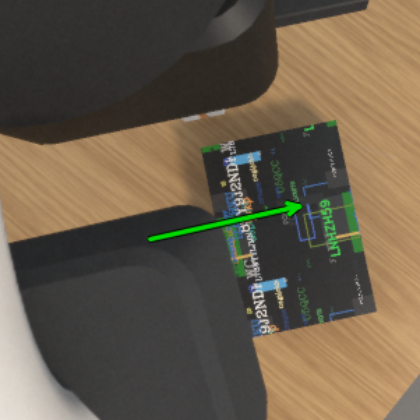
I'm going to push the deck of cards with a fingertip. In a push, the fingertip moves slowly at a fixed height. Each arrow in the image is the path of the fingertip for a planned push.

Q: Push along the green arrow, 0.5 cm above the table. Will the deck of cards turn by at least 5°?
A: Yes
